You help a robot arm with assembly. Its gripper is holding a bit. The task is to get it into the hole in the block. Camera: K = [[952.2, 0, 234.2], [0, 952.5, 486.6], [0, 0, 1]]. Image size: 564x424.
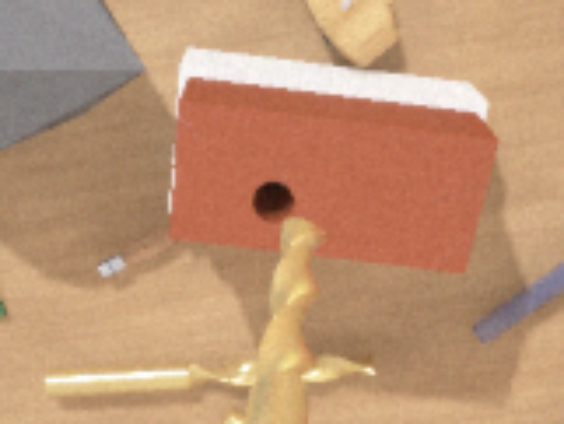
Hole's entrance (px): (273, 202)
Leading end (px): (304, 230)
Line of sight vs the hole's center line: 16.5°
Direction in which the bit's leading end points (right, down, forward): [0.12, -0.63, 0.76]
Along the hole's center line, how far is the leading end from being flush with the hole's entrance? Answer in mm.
Can't tell exactly at this size: about 29 to 55 mm. A closer look would settle it.
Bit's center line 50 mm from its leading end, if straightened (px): (312, 324)
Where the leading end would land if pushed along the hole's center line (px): (300, 179)
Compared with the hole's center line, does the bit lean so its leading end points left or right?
Right
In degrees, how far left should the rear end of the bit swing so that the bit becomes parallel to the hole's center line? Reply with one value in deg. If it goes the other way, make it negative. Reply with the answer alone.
-5.2
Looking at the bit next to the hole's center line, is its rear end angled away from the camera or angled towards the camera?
Away
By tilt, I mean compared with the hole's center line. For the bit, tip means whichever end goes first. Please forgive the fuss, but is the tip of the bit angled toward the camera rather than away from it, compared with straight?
Yes
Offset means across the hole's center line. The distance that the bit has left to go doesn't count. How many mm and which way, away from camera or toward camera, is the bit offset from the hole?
5.4 mm toward the camera.
